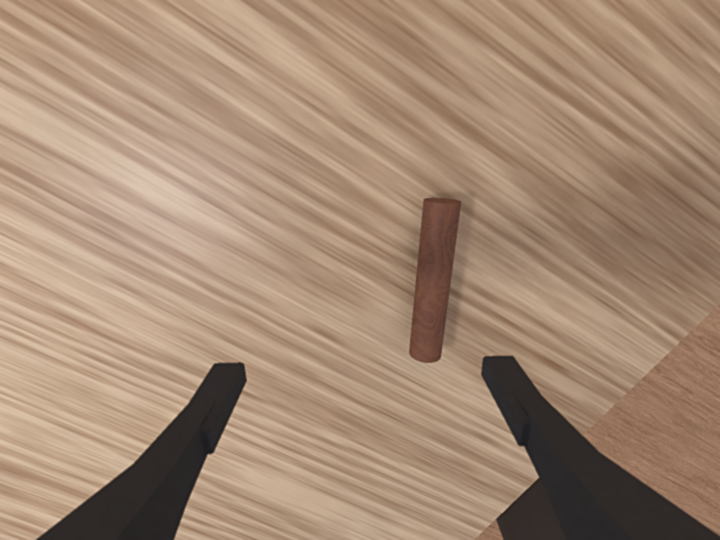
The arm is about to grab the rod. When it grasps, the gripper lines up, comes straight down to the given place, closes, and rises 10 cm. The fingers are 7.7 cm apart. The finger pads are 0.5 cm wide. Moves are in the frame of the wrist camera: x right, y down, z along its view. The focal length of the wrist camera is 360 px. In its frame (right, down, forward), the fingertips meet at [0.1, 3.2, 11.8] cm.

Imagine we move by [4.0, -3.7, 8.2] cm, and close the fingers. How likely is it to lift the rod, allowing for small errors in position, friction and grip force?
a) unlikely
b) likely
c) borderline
b

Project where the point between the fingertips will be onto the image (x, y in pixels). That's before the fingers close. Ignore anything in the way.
[433, 261]

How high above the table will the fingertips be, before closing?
0.9 cm

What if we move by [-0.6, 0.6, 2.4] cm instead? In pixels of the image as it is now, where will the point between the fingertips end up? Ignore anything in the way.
[347, 367]

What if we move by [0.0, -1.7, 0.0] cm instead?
[363, 316]

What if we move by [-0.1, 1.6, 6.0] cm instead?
[360, 367]

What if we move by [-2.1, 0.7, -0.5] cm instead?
[297, 397]
